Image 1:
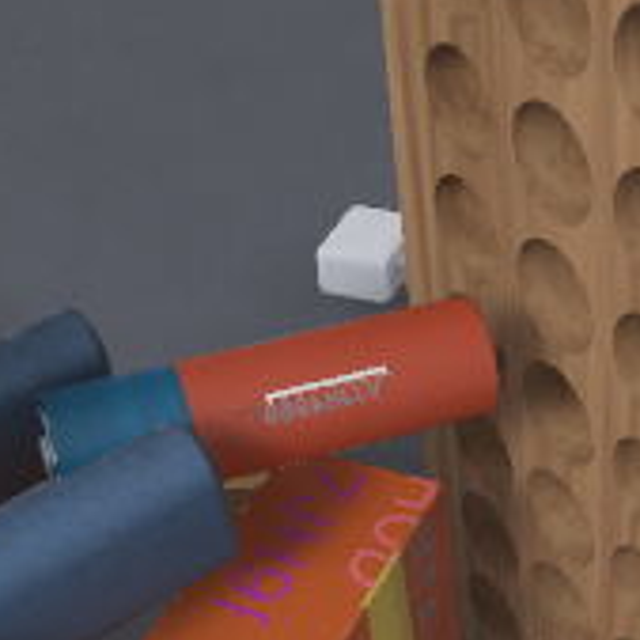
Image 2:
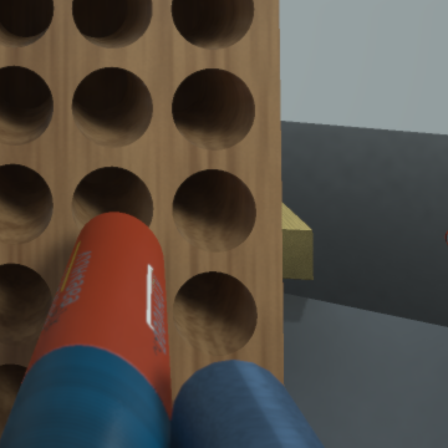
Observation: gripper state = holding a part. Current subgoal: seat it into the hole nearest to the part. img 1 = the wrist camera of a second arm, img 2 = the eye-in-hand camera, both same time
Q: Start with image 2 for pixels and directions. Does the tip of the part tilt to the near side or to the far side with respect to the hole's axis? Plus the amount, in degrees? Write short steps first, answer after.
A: Tip at [118, 257]
30 mm back along its center line: [104, 347]
If it were straight, that would be at [146, 368]
The difference has a component of 25.9 px to the near side
At about 7.11 px/mm, that's 25.9 / 7.11 = 3.6 mm
Its rear end leans asin(3.6 / 30) = 7° that way, so its tip points to the far side
So: 7° to the far side
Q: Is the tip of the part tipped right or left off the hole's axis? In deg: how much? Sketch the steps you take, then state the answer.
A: Tip at [118, 257]
30 mm back along its center line: [104, 347]
If it were straight, that would be at [146, 368]
The difference has a component of 35.2 px left
At about 6.85 px/mm, that's 35.2 / 6.85 = 5.1 mm
Its rear end leans asin(5.1 / 30) = 10° that way, so its tip points right
So: 10° right
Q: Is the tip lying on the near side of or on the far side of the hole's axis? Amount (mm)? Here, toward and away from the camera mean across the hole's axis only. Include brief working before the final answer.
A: Image 2: tip at [118, 257], hole at [112, 207]
Image 1: tip at [475, 353], hole at [554, 297]
Let g be the gap along the axis, d the offset away from image 2's camera, and s the offset to the right in image 2
s ≈ -1.4 mm
In image 2 it looks 9.4 mm out along the axis: 0.4 g + 0.92 d + 0.01 s = 9.4
In image 1 it looks 14.4 mm out along the axis: 0.88 g + 0.22 d - 0.42 s = 14.4
Solving: g = 14.7 mm, d = 3.8 mm
So: 3.8 mm to the far side
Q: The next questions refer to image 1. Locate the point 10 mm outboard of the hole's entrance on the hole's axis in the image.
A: [501, 322]
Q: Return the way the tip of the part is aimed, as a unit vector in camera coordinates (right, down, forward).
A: [0.89, -0.21, 0.40]
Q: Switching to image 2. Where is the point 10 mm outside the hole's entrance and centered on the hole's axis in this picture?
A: [117, 226]
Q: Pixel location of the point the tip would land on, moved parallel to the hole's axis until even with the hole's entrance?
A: [110, 224]
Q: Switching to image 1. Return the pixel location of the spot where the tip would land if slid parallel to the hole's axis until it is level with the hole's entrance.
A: [553, 316]
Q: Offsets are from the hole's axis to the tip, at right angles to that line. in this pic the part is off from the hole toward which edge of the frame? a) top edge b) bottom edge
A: b
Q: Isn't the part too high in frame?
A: No
